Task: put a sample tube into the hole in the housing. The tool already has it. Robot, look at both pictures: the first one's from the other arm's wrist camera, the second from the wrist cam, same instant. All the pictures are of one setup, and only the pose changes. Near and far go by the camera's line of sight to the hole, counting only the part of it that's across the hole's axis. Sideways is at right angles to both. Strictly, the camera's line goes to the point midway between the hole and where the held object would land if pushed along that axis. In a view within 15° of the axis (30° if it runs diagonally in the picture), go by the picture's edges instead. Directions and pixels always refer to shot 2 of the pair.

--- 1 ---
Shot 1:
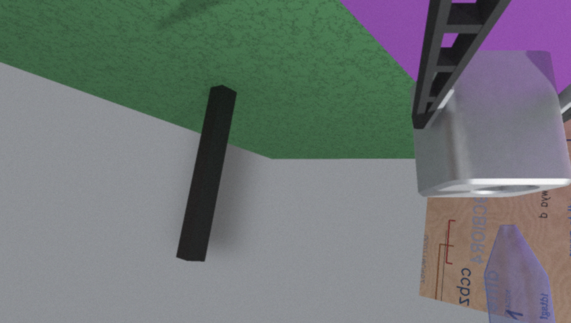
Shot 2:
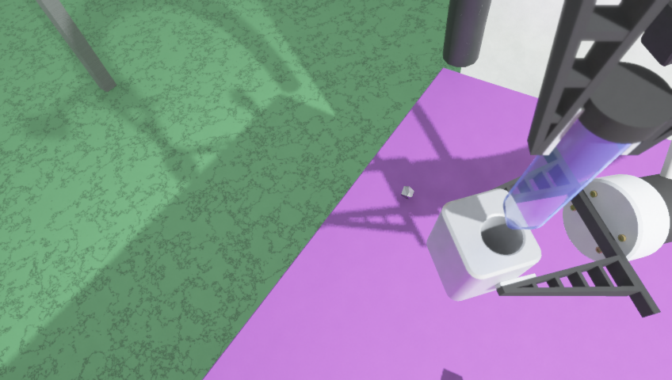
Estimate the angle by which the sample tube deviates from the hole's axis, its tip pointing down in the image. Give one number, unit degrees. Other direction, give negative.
0
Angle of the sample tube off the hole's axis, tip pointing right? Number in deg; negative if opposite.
0
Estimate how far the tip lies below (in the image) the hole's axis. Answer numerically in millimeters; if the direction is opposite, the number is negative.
0.0
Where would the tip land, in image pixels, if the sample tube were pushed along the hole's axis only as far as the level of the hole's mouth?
(502, 234)
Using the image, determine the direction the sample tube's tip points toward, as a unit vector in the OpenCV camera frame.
[0.02, 0.46, 0.89]

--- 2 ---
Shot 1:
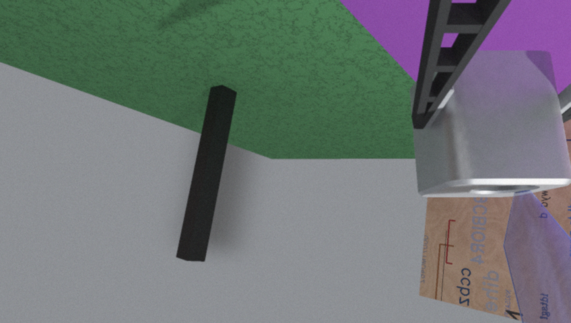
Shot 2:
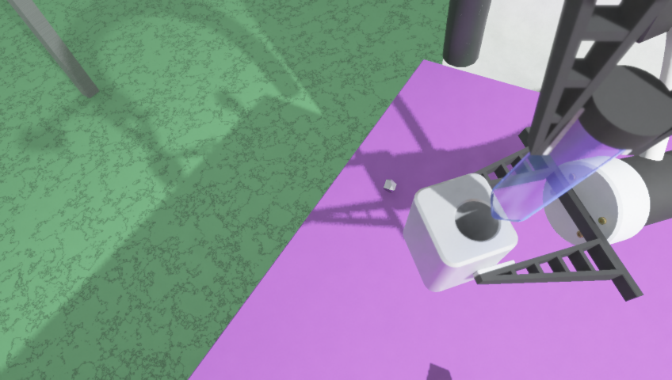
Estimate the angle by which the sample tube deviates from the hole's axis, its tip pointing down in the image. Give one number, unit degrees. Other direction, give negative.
-4
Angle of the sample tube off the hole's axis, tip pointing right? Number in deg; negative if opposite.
-4
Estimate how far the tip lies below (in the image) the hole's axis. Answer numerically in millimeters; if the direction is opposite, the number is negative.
-2.0
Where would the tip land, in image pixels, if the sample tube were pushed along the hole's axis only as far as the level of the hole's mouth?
(494, 216)
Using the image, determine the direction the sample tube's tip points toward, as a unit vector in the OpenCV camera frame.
[-0.05, 0.39, 0.92]

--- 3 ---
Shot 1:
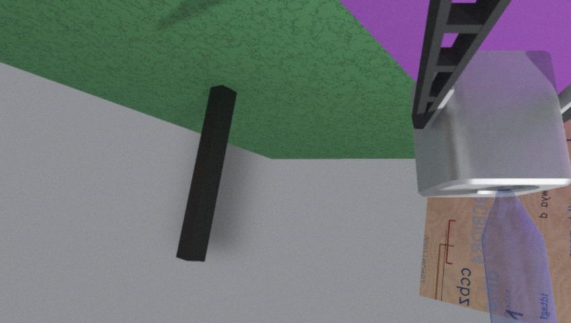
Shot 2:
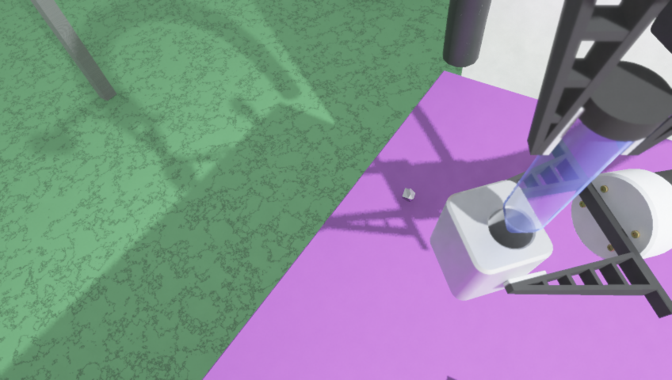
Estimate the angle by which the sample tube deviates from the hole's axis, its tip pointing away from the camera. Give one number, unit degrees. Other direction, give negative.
0
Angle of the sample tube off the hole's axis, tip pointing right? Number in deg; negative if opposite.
0
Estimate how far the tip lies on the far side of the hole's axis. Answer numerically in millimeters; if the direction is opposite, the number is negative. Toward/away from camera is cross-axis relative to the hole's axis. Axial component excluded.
-0.3
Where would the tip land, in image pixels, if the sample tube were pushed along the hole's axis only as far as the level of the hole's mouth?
(511, 228)
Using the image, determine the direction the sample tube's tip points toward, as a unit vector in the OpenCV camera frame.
[0.02, 0.48, 0.87]

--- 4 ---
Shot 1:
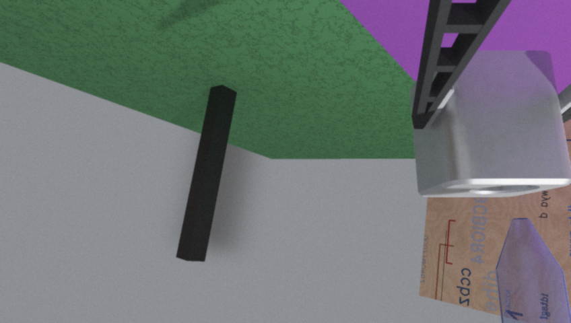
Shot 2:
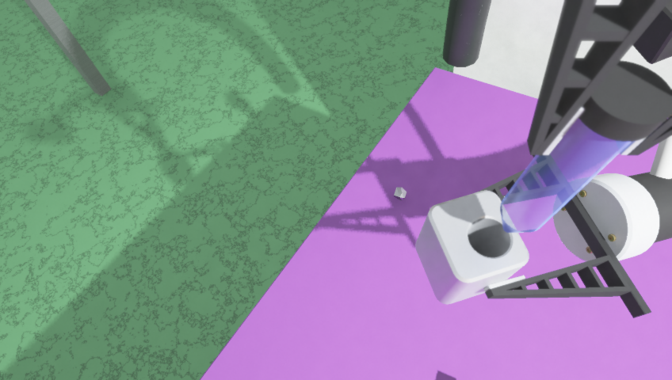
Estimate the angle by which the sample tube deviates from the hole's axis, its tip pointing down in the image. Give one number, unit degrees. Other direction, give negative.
2
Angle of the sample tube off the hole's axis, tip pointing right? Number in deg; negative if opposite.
-2
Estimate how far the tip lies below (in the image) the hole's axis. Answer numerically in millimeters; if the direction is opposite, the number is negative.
0.0
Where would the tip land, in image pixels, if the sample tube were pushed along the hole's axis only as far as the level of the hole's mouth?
(500, 236)
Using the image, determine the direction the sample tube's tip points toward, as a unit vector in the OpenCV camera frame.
[0.00, 0.49, 0.87]

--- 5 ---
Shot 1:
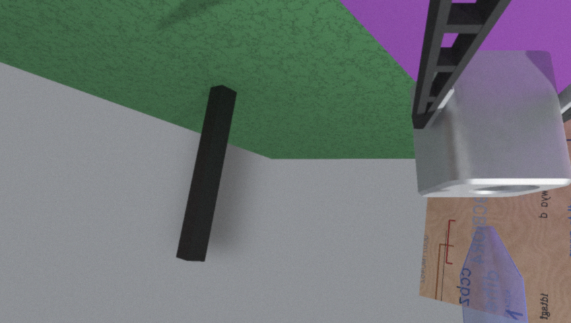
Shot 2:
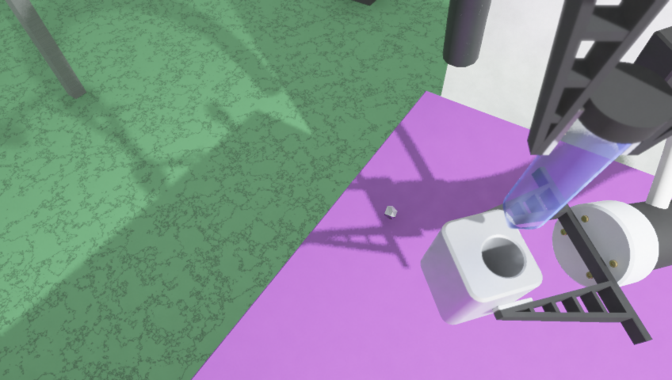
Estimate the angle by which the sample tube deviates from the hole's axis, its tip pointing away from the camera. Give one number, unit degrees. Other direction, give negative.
5
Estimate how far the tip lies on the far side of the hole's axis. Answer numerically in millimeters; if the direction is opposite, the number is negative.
8.2
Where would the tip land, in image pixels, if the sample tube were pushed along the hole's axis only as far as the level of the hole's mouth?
(500, 235)
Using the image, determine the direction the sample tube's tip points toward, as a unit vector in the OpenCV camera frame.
[0.02, 0.46, 0.89]

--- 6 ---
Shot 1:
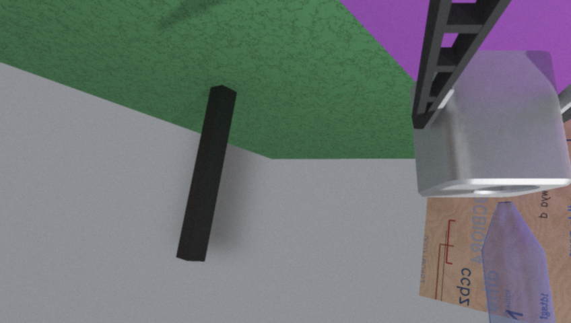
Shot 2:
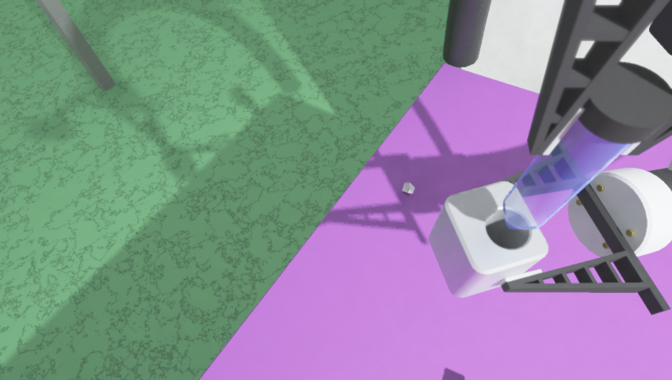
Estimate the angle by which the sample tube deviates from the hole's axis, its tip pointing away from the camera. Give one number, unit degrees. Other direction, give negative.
0
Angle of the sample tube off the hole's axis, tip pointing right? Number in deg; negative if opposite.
0
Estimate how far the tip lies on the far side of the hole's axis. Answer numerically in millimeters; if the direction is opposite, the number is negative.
0.0
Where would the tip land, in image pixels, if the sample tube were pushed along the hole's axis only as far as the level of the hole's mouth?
(507, 228)
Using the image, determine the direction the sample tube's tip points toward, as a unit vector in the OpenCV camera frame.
[0.02, 0.46, 0.89]
